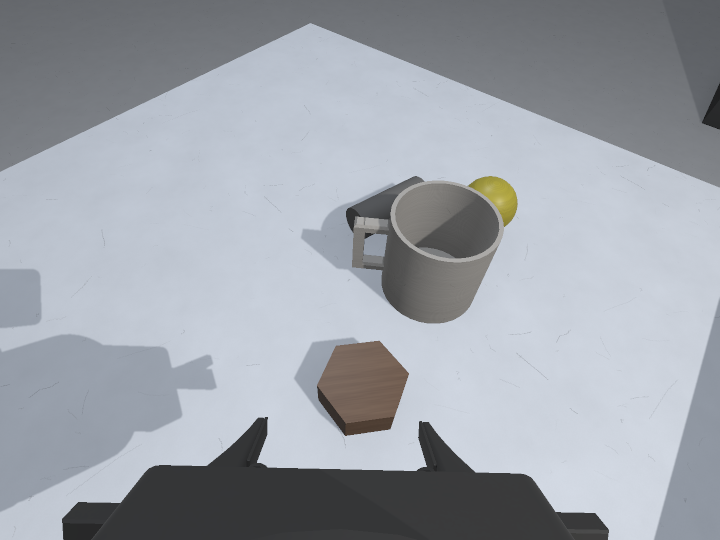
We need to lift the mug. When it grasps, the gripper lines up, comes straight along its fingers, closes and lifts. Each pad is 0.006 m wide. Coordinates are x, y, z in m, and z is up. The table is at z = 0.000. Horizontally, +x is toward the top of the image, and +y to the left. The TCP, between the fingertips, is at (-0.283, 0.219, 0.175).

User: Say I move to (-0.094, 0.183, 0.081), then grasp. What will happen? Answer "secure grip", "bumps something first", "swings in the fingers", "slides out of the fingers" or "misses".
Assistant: secure grip

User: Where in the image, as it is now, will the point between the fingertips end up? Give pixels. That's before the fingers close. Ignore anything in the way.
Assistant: (393, 218)

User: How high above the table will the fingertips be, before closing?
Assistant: 0.081 m

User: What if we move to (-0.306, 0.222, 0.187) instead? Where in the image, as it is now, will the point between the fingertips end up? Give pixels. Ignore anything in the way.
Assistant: (329, 503)

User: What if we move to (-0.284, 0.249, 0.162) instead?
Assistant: (255, 440)

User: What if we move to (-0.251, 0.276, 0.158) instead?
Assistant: (201, 357)

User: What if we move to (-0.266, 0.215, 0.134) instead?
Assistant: (352, 416)

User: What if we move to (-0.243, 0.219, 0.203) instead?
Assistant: (347, 279)

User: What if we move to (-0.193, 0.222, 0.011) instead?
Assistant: (339, 374)

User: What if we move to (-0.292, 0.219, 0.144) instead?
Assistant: (341, 479)
